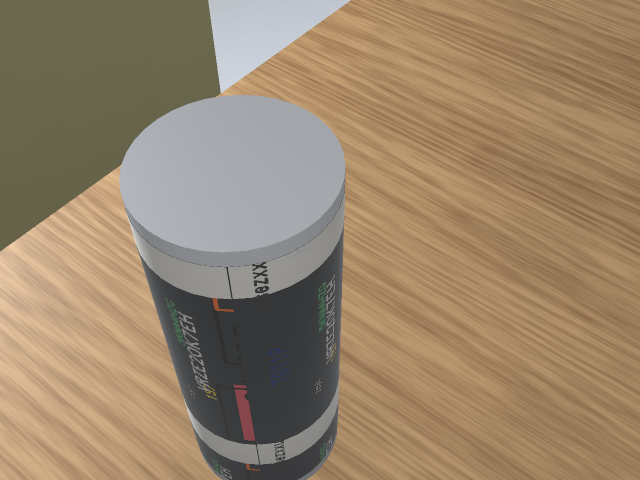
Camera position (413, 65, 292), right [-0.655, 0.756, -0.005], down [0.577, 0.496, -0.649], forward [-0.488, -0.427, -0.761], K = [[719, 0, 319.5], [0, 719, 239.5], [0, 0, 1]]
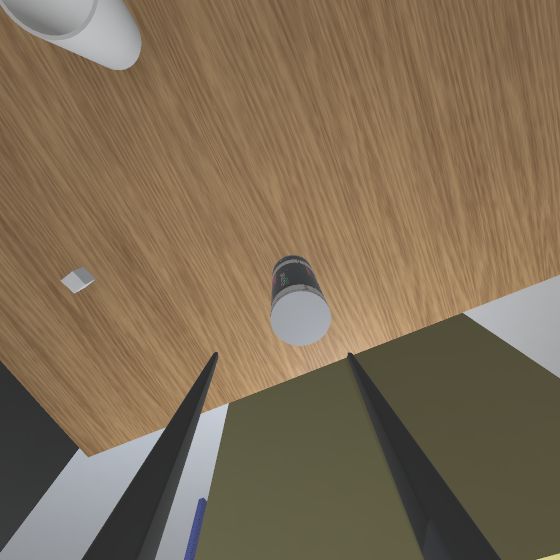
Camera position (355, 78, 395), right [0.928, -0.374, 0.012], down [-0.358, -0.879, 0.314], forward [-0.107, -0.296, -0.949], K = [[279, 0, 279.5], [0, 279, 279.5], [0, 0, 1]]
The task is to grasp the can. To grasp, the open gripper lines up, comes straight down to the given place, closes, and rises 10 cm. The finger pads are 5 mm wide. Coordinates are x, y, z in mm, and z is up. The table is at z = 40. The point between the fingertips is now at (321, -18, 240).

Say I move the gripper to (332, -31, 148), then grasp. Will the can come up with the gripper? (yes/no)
yes

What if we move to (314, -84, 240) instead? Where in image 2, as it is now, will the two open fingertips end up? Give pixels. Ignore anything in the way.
(250, 432) and (365, 432)

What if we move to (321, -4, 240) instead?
(208, 337) and (340, 337)

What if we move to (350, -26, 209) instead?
(266, 326) and (377, 326)

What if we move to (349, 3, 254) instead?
(243, 323) and (390, 323)
